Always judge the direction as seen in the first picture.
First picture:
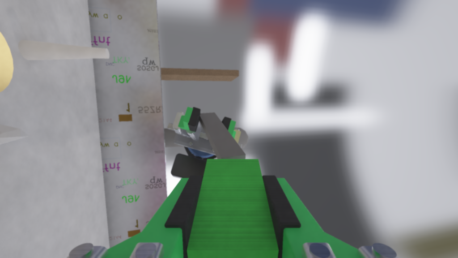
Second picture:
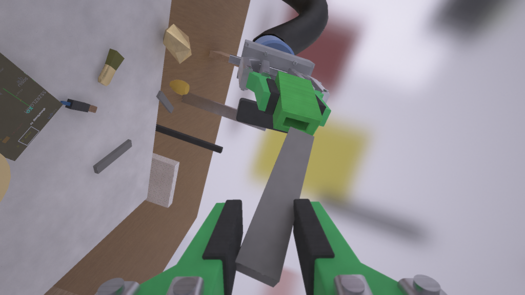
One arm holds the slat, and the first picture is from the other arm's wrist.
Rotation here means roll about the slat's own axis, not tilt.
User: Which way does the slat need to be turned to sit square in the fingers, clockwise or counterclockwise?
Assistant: clockwise
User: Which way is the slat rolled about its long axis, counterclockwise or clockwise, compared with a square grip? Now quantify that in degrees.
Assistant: counterclockwise, 17°
